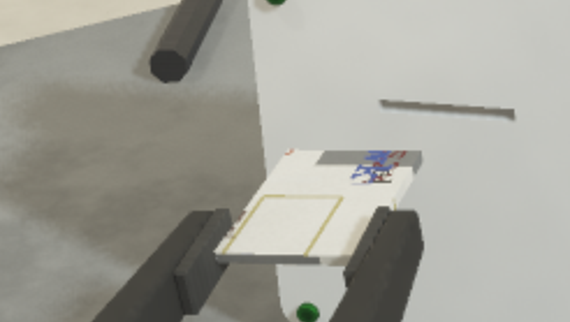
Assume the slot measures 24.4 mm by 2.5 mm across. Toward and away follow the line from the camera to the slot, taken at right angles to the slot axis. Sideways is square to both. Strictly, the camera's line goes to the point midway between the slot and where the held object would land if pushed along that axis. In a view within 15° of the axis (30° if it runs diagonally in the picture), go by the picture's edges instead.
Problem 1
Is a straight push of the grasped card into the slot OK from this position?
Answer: No. Swing the grasped card's rear end 2 degrees right, pivoting on its leading end. Roll it 6 degrees clockwise, as seen from its rear end. Shift the grasped card 10.2 mm right and 6.5 mm towards the camera. Then slide it straight in.
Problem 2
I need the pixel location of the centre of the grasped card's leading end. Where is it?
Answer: (355, 155)
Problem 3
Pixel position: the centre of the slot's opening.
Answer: (446, 110)
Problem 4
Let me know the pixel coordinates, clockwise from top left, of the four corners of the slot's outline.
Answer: (378, 99), (514, 109), (515, 121), (379, 112)
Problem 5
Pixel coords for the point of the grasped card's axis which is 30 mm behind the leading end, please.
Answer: (291, 252)
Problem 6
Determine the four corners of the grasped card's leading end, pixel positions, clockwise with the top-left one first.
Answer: (288, 149), (421, 150), (423, 161), (290, 160)
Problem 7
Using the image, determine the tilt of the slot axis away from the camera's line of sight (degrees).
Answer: 32 degrees
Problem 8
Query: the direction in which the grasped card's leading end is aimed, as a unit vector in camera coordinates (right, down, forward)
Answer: [0.25, -0.42, 0.87]
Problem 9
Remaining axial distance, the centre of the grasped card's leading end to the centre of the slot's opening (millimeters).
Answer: 15.6 mm
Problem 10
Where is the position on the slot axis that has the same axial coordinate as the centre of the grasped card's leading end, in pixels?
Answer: (424, 155)
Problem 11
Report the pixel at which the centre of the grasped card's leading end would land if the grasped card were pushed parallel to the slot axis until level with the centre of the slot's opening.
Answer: (380, 110)
